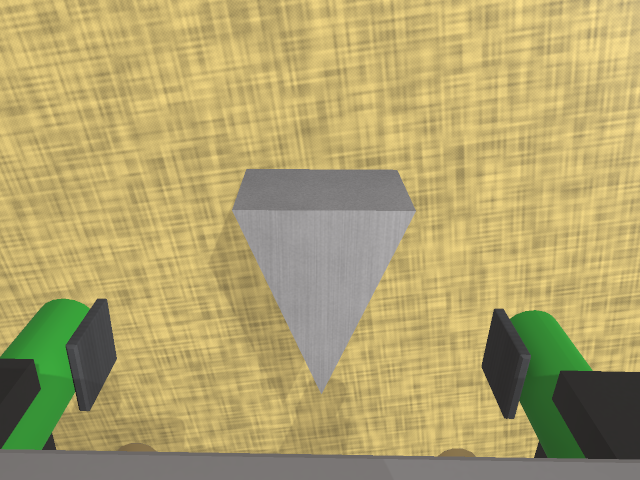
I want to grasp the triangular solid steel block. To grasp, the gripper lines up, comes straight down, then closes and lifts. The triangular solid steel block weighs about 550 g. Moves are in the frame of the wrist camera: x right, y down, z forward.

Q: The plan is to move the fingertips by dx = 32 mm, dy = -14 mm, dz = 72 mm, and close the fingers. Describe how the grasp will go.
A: A finger hits the triangular solid steel block on the way in.

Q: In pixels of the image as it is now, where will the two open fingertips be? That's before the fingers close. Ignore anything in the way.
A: (289, 253) and (513, 260)

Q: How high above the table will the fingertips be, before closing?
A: 18 mm
